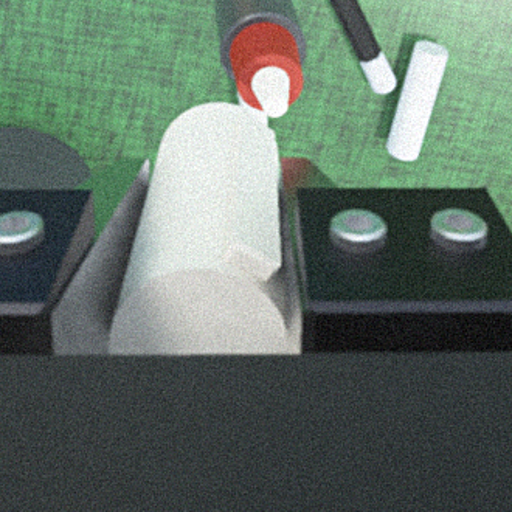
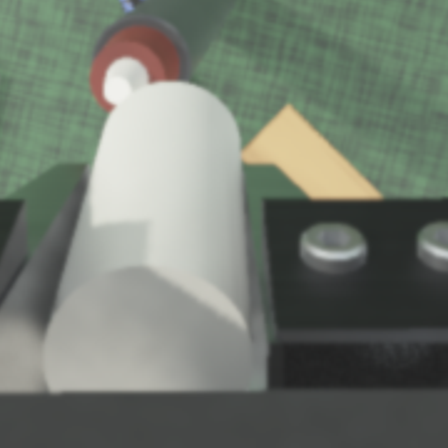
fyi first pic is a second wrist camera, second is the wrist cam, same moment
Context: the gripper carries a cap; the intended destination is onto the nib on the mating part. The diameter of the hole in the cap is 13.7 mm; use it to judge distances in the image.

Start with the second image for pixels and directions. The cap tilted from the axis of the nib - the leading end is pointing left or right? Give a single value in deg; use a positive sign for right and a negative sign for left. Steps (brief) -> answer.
Leading end at (171, 145)
30 mm back along its center line: (156, 287)
If it were straight, that would be at (124, 237)
The difference has a component of 30.1 px right
At about 10.72 px/mm, that's 30.1 / 10.72 = 2.8 mm
Its back end leans asin(2.8 / 30) = 5° that way, so its leading end points left
Answer: -5
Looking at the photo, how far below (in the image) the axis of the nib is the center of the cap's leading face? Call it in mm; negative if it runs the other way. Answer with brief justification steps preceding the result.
Leading end at (171, 145), nib at (117, 90)
Gap along the axis ≈ 17.6 mm
Pushed straight on, it lands at (188, 111)
Its miss has a component of 19.2 px down in the image
Scale that way ≈ 6.86 px/mm
Offset = 19.2 / 6.86 = 2.8 mm
Answer: 2.8
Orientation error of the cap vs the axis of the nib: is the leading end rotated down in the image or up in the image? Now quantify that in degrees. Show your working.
Leading end at (171, 145)
30 mm back along its center line: (156, 287)
If it were straight, that would be at (124, 237)
The difference has a component of 50.7 px down in the image
At about 10.66 px/mm, that's 50.7 / 10.66 = 4.8 mm
Its back end leans asin(4.8 / 30) = 9° that way, so its leading end points up in the image
Answer: up, 9 deg
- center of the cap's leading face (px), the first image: (218, 157)
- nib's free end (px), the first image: (275, 106)
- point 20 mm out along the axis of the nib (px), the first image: (291, 179)
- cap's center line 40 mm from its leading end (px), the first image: (199, 348)
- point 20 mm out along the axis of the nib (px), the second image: (84, 126)
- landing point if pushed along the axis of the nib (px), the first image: (213, 95)
